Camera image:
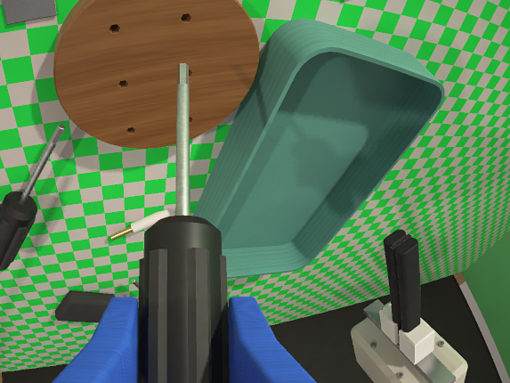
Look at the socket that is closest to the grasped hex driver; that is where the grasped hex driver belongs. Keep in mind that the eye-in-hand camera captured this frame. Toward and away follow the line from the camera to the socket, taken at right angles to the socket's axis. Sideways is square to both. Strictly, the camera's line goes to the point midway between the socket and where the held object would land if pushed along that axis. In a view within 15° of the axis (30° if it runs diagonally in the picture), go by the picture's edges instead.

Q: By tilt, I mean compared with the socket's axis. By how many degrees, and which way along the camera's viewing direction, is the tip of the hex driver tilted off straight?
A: 9.2° toward the camera
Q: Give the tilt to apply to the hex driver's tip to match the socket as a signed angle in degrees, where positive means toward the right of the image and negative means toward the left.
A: -17.6°
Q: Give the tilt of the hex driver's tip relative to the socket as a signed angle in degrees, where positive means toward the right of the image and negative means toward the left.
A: +17.6°
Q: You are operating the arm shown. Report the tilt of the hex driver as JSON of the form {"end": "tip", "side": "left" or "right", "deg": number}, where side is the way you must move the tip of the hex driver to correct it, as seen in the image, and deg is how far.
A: {"end": "tip", "side": "left", "deg": 17.6}
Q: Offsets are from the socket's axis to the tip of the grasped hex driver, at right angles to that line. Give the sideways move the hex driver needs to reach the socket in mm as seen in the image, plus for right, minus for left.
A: +9.3 mm
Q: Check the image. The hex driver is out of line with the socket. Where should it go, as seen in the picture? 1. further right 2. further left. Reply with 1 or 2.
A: 1
